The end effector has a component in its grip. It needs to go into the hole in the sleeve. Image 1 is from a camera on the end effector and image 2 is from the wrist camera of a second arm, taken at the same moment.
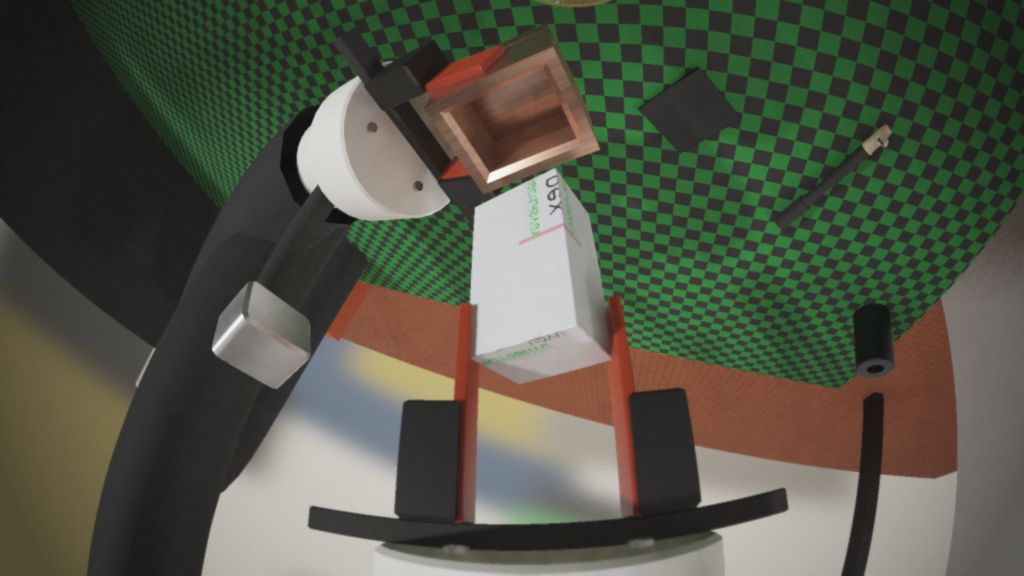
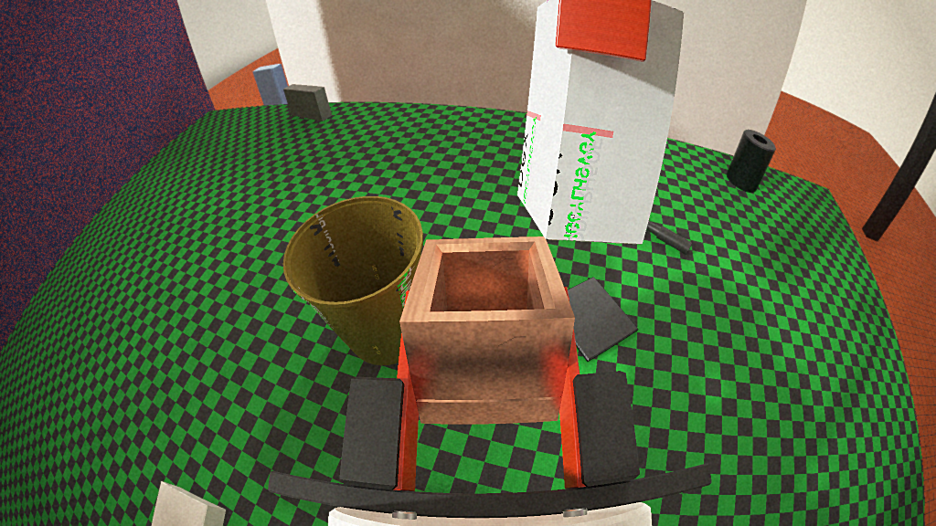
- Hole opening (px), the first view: [514, 127]
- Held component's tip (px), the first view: [533, 210]
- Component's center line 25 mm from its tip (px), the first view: [537, 272]
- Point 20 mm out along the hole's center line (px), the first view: [512, 158]
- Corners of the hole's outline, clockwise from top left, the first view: [448, 114], [543, 70], [577, 141], [489, 176]
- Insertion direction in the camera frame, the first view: [0.03, -0.75, 0.66]
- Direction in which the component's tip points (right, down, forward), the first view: [-0.02, -0.82, 0.57]
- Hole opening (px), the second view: [486, 271]
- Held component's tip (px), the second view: [574, 217]
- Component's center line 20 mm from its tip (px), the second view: [588, 137]
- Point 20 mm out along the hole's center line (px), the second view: [484, 200]
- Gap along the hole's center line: 16 mm
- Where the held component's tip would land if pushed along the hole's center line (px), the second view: [569, 275]
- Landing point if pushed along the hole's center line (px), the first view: [532, 181]

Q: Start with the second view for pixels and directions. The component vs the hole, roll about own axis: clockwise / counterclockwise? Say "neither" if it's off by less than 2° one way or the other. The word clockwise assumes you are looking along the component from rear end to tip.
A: Counterclockwise

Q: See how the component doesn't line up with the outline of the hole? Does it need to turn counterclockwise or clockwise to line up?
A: clockwise

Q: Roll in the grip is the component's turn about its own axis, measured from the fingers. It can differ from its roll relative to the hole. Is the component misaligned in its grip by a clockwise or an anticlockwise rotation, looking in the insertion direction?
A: Anticlockwise

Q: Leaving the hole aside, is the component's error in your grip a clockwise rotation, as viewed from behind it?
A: No

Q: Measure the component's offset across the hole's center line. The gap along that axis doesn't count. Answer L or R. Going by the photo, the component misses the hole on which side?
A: R

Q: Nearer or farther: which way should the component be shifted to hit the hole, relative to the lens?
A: Farther

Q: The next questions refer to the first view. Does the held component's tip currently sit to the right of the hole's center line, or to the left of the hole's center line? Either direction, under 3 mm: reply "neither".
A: Right

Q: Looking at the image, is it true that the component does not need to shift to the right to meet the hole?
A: Yes
